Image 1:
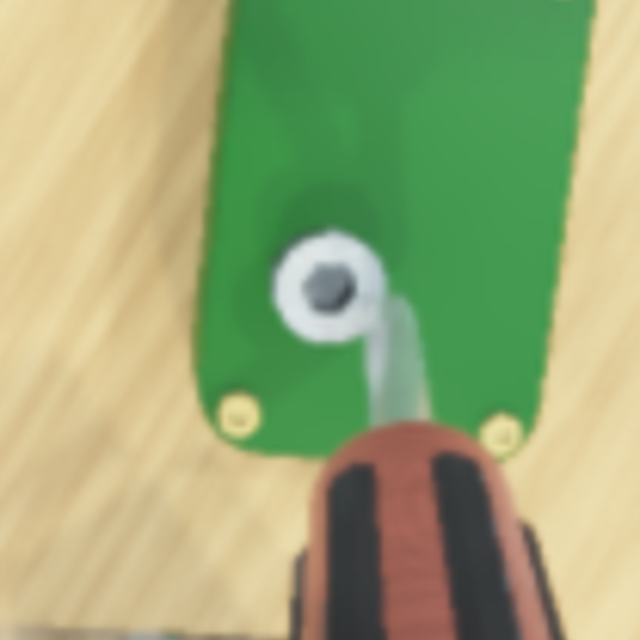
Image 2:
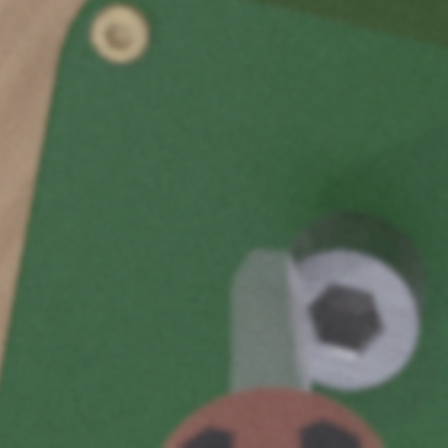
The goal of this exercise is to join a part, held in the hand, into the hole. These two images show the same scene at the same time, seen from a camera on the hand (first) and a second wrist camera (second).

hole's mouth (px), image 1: (331, 289)
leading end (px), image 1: (389, 315)
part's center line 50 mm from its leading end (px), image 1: (410, 509)
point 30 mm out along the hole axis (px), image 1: (374, 336)
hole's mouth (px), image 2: (344, 320)
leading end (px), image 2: (267, 279)
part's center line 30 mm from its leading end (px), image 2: (270, 402)
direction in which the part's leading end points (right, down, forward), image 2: [-0.01, -0.03, 1.00]
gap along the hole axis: 1 mm
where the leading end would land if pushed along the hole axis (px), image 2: (269, 275)
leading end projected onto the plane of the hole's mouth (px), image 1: (388, 314)

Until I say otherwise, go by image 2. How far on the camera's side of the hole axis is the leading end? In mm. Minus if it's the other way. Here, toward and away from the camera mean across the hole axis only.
2

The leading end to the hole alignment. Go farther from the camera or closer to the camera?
farther

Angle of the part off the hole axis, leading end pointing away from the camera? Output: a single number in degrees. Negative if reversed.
11

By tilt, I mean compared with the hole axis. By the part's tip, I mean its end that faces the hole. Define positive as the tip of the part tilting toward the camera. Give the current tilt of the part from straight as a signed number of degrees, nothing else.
-11

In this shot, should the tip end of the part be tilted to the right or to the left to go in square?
It should be tilted to the right.

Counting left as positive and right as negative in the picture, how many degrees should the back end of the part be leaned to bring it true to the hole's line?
6°

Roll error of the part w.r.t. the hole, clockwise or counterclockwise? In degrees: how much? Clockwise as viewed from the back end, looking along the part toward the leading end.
counterclockwise, 8°

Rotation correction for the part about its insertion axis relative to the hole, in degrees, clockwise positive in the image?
+8
